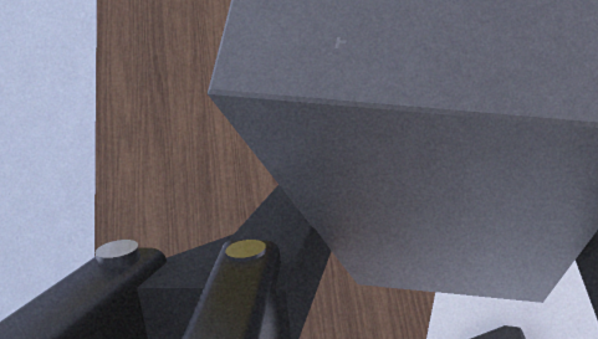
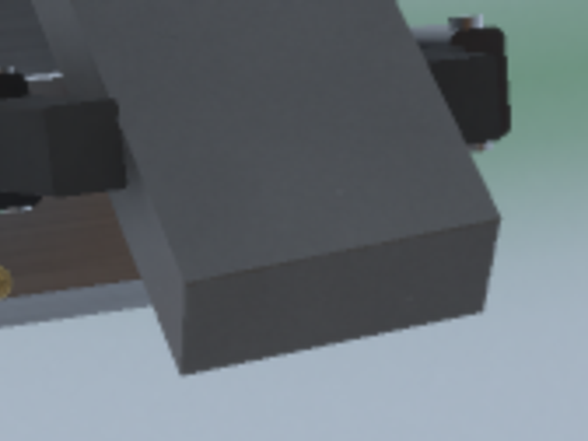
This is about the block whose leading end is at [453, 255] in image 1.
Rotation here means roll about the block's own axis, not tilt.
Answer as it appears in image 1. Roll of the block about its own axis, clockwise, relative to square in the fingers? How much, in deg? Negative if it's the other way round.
6
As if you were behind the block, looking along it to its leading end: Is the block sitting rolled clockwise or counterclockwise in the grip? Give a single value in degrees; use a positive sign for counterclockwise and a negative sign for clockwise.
-6
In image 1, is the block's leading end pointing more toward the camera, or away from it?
Away
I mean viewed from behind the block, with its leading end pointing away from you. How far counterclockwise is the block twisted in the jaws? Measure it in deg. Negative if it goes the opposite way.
-6
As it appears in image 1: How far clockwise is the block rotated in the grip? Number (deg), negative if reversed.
6
